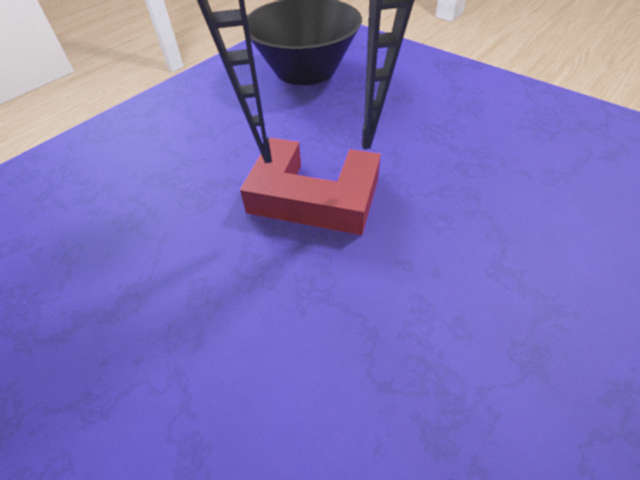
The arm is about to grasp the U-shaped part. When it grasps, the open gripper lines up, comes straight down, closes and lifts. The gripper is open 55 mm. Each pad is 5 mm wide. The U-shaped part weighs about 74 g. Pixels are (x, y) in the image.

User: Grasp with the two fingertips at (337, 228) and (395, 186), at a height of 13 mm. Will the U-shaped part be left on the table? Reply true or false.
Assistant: true
